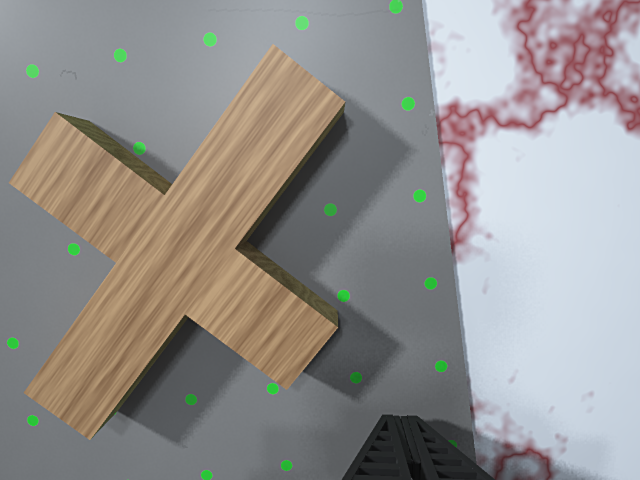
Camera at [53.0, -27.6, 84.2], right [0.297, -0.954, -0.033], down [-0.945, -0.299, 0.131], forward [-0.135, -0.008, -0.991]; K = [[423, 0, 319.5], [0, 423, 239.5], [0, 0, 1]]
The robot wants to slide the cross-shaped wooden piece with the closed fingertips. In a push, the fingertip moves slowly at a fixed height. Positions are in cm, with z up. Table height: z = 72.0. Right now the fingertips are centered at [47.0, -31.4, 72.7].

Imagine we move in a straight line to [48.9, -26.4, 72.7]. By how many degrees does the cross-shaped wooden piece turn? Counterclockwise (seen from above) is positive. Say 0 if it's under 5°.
0

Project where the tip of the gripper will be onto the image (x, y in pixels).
[251, 309]

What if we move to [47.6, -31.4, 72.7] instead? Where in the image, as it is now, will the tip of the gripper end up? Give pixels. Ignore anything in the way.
[406, 405]
